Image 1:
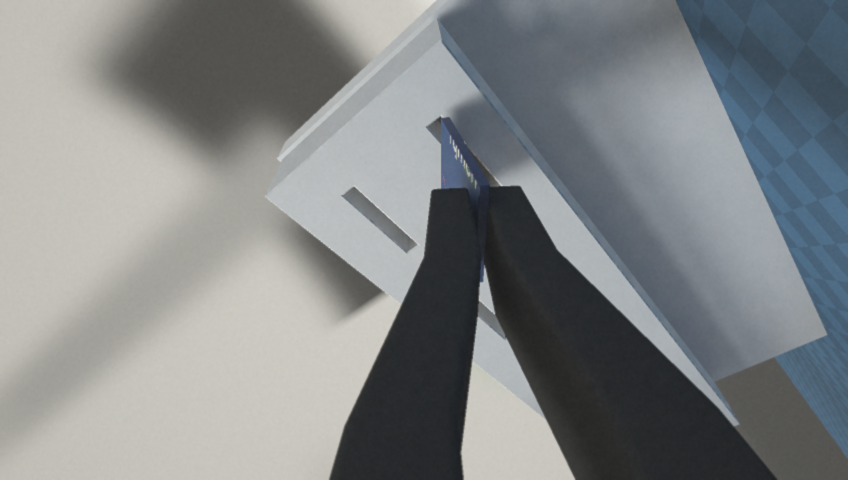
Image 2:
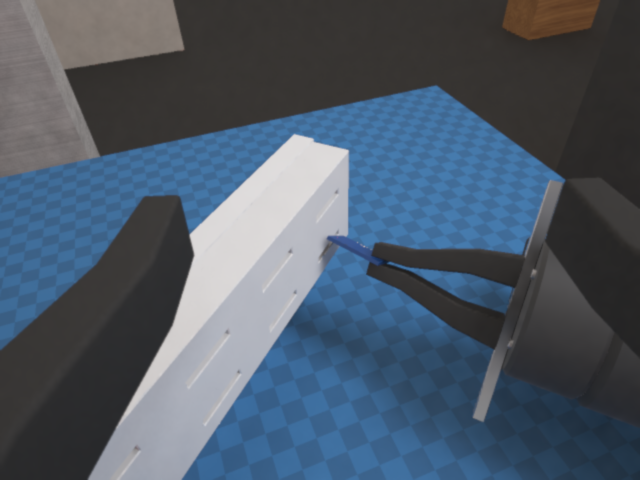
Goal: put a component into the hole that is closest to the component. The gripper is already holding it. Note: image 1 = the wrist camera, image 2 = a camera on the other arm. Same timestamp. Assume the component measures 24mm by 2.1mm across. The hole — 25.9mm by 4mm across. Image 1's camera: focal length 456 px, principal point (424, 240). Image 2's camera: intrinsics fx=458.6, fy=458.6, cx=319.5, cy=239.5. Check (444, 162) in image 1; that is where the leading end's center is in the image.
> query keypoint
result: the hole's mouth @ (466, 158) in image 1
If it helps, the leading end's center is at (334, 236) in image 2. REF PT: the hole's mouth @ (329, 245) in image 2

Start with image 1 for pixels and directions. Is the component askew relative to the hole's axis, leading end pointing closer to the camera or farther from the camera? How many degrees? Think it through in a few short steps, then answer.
If it were straight, the component would be seen about 28° from end-on
It's seen about 31° from end-on
Its rear end leans 31 - 28 = 3° farther from the camera, so its leading end points closer to the camera
=> Closer, 3°
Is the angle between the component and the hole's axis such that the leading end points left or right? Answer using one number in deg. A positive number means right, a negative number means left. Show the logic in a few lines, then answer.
Leading end at (444, 162)
30 mm back along its center line: (478, 232)
If it were straight, that would be at (454, 233)
The difference has a component of 23.6 px right
At about 5.05 px/mm, that's 23.6 / 5.05 = 4.7 mm
Its rear end leans asin(4.7 / 30) = 9° that way, so its leading end points left
=> -9
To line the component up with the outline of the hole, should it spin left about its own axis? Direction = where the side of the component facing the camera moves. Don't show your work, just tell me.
Yes
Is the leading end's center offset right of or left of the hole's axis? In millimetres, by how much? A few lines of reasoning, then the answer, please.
Leading end at (444, 162), hole at (466, 158)
Gap along the axis ≈ 1.9 mm
Pushed straight in, it lands at (444, 159)
Its miss has a component of 21.9 px left
Scale that way ≈ 3.95 px/mm
Offset = 21.9 / 3.95 = 5.5 mm
=> Left, 5.5 mm
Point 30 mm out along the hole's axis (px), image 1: (481, 226)
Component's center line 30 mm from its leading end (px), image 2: (381, 260)
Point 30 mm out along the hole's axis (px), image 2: (378, 261)
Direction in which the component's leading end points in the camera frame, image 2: [-0.83, -0.43, 0.34]
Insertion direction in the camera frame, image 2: [-0.89, -0.28, 0.35]
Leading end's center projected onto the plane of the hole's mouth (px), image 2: (331, 236)
